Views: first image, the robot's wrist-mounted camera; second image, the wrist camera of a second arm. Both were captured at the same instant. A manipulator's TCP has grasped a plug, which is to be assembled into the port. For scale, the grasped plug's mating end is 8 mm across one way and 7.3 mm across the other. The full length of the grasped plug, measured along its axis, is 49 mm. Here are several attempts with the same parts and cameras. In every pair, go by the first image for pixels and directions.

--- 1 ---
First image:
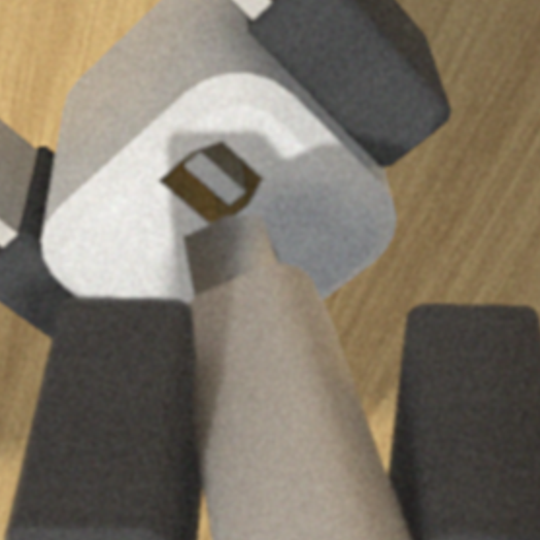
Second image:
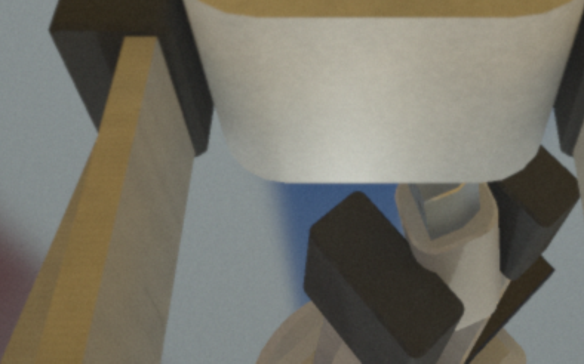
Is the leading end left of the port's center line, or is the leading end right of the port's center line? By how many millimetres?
Right, 1.7 mm
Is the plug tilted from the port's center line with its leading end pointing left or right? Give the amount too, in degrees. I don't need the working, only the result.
Left, 6°
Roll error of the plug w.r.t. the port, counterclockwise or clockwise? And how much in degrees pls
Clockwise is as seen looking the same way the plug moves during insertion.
Clockwise, 20°
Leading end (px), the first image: [236, 252]

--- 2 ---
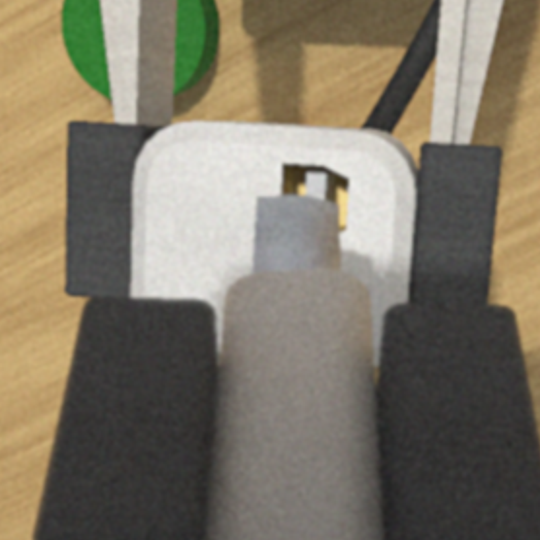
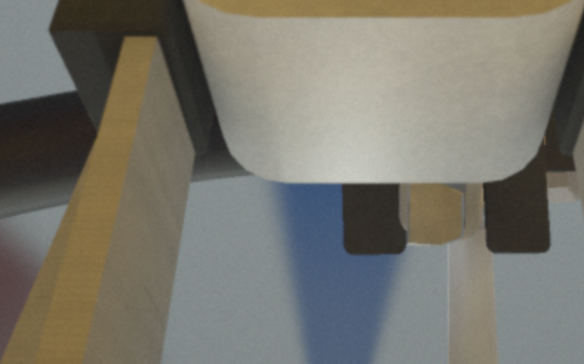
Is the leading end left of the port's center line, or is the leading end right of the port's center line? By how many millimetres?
Right, 1.7 mm
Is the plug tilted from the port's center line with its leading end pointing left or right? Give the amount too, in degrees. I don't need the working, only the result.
Left, 5°
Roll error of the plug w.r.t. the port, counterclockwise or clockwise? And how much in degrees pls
Counterclockwise, 4°
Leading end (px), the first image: [299, 229]

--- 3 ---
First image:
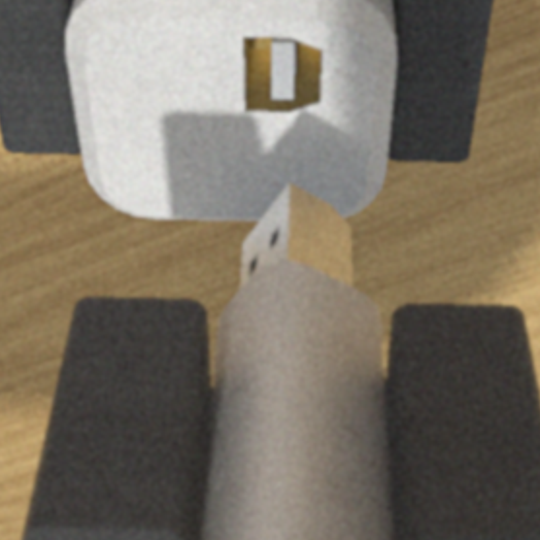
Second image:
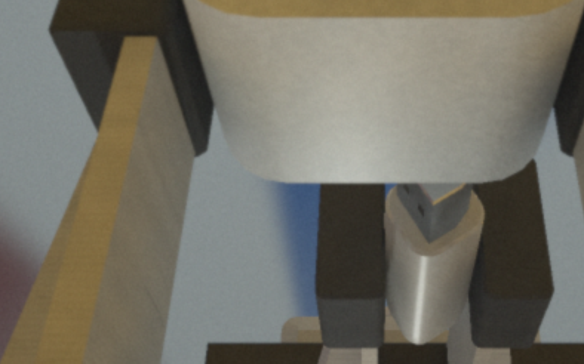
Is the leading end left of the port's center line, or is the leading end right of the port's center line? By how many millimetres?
Right, 2.0 mm
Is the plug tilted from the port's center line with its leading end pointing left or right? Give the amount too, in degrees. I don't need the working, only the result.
0°
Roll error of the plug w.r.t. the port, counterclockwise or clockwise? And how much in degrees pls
Clockwise, 31°
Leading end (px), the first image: [300, 229]
